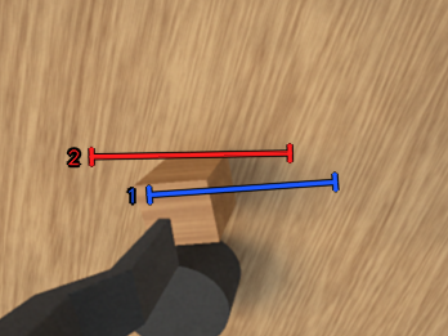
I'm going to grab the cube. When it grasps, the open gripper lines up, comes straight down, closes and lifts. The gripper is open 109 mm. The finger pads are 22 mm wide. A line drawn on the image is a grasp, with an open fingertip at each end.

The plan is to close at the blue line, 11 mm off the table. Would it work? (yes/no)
yes
